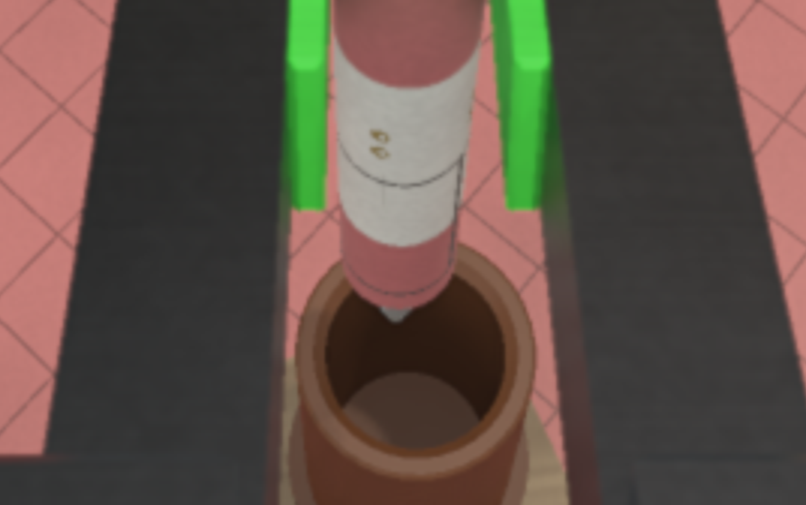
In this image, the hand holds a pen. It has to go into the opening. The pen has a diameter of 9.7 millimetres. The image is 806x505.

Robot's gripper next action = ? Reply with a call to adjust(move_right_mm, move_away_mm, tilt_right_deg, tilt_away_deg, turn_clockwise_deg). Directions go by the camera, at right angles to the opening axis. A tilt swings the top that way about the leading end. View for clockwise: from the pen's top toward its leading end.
adjust(2.0, -0.9, 0, 0, 0)
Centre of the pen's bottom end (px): x=395, y=316
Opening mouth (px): x=415, y=350
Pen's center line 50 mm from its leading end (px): x=404, y=99
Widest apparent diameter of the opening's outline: 186 px
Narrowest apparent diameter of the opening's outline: 180 px
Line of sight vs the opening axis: 16 deg
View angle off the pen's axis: 17 deg
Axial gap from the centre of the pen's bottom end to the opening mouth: 7 mm
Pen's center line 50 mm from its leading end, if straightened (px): x=404, y=99
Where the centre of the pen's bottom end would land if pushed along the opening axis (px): x=394, y=339
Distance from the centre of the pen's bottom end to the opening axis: 2 mm
